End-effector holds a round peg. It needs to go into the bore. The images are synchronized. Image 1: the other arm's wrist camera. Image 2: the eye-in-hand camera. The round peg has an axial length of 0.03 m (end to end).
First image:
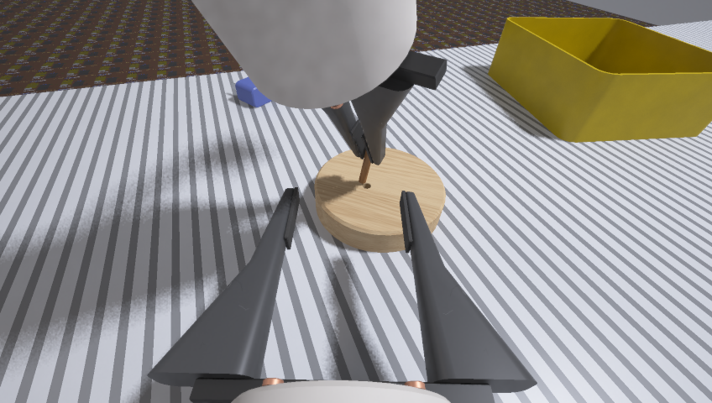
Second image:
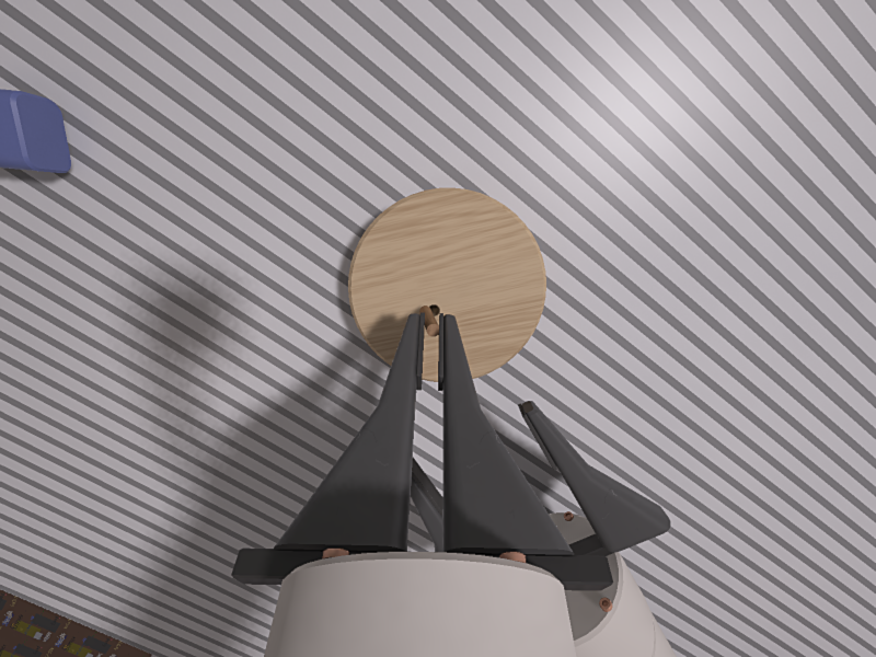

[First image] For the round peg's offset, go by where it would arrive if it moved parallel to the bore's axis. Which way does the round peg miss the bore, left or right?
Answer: left
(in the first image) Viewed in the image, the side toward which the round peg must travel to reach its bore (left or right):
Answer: Right
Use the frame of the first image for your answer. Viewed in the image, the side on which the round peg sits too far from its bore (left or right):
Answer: Left
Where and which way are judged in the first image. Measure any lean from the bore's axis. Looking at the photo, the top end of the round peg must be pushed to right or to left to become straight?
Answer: left
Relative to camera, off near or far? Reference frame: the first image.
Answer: Far
